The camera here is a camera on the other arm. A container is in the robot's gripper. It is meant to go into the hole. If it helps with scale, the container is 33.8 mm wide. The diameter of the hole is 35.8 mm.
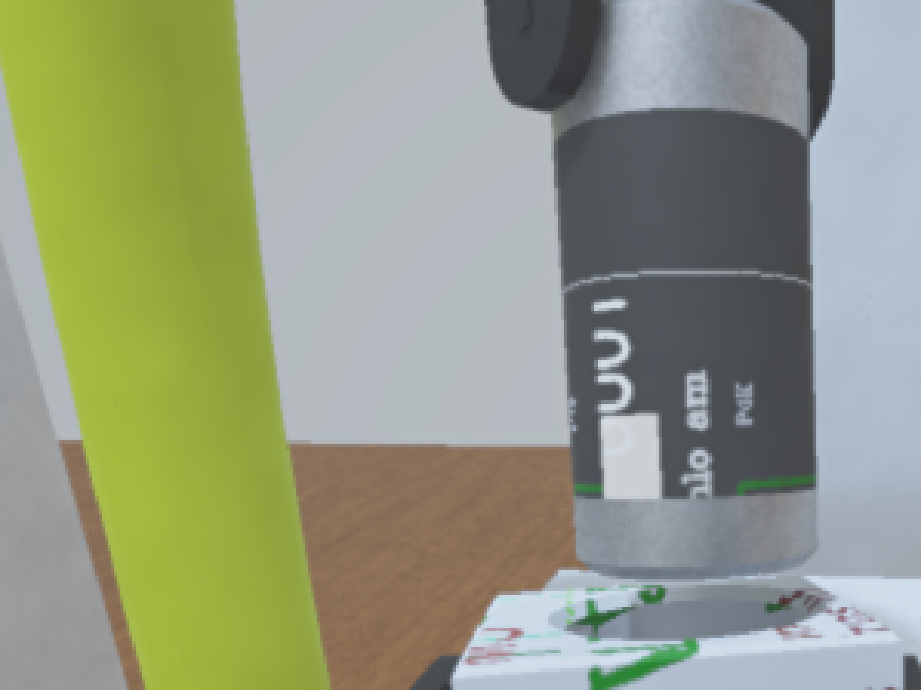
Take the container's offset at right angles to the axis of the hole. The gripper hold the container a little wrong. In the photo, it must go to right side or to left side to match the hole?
Left side
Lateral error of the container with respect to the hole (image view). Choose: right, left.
Right
